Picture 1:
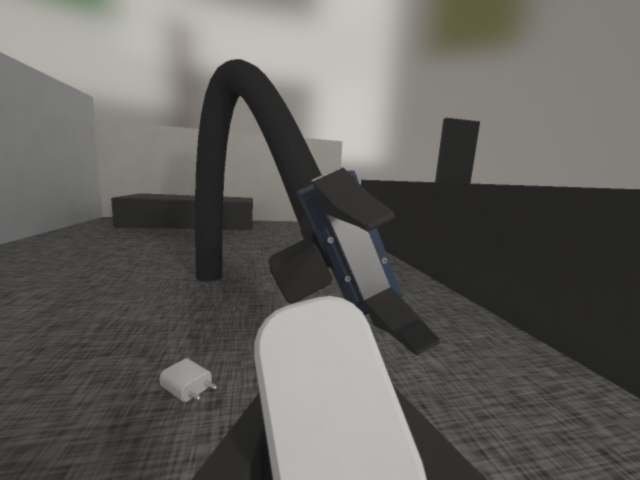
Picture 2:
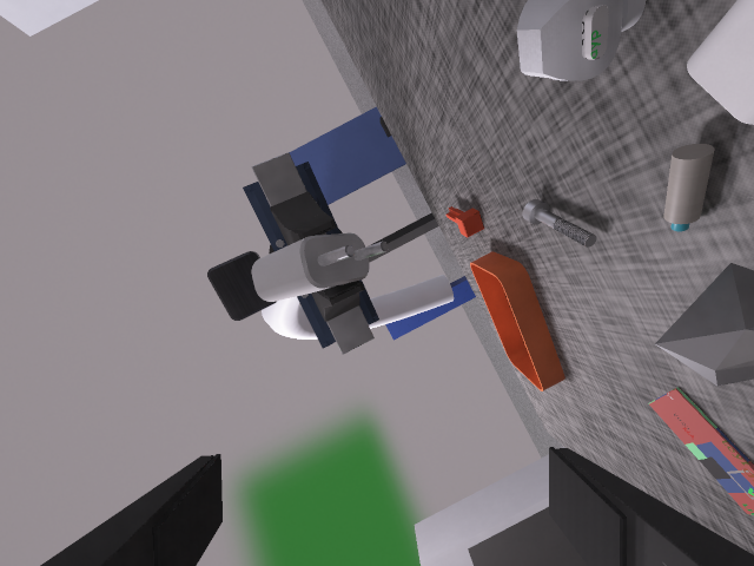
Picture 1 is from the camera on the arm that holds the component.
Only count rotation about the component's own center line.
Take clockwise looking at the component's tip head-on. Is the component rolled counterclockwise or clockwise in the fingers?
Clockwise

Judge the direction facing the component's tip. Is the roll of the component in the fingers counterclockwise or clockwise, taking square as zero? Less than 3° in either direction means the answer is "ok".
Clockwise

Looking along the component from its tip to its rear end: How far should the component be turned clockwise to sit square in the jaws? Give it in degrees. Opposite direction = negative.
-14.9

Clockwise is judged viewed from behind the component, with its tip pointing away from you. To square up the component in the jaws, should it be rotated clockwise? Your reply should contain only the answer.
Yes
